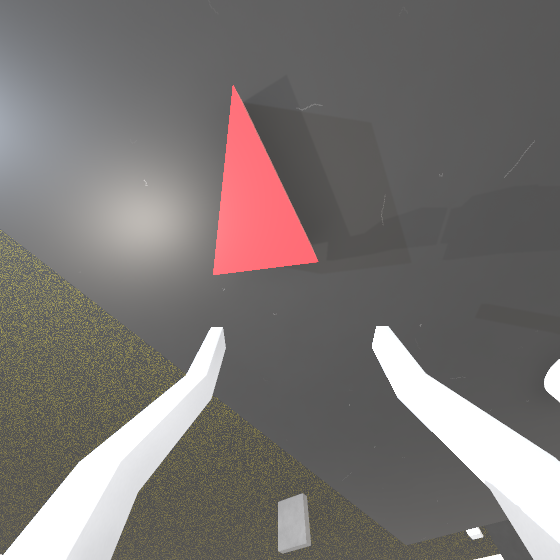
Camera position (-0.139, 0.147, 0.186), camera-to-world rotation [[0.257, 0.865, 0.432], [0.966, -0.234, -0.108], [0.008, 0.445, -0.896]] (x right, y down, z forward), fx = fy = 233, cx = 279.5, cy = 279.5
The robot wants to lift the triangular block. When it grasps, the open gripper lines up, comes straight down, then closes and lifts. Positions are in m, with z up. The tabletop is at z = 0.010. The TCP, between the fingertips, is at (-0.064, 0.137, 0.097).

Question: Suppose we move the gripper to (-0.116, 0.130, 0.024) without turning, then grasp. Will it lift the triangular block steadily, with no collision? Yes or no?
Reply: Yes

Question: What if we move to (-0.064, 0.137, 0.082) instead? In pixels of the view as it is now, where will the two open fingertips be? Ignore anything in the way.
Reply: (230, 319) and (364, 319)

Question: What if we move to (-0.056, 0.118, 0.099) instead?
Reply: (192, 359) and (336, 358)

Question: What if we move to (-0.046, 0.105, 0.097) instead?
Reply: (179, 375) and (315, 374)

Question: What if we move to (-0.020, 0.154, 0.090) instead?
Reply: (281, 380) and (405, 379)
